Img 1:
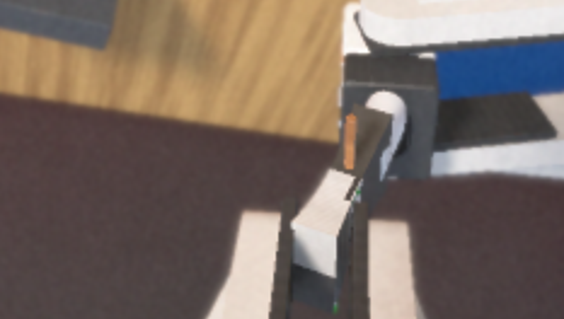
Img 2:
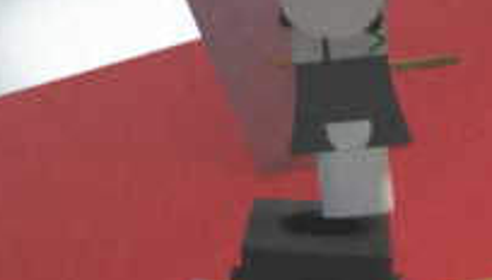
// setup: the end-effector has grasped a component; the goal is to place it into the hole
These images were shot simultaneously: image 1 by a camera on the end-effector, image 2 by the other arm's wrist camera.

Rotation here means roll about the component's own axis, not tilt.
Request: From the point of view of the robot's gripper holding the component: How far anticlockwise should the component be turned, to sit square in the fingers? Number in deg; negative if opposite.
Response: -1
